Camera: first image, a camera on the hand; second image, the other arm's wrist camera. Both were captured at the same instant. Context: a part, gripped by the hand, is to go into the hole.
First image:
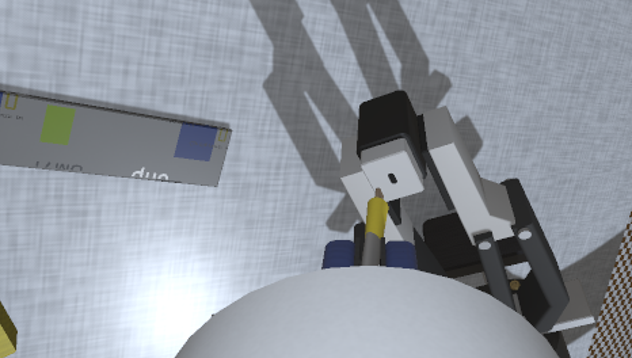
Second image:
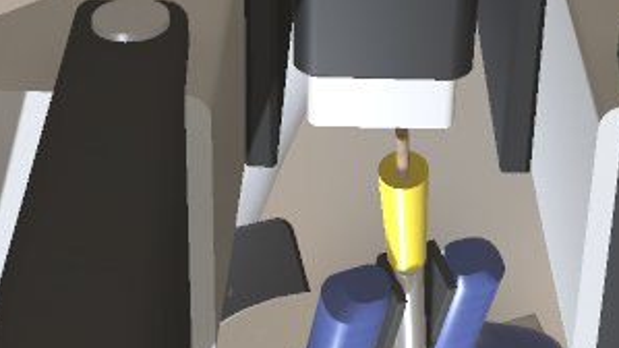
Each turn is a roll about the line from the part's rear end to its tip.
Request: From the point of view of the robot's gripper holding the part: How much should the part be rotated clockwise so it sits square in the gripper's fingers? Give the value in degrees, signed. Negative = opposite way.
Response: 22

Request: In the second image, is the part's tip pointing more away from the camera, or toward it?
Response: toward

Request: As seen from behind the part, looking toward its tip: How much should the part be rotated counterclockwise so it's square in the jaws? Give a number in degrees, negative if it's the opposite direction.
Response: -22

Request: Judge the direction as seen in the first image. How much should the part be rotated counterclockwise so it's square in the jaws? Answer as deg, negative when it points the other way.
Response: -22

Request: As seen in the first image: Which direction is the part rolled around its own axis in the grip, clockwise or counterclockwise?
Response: counterclockwise
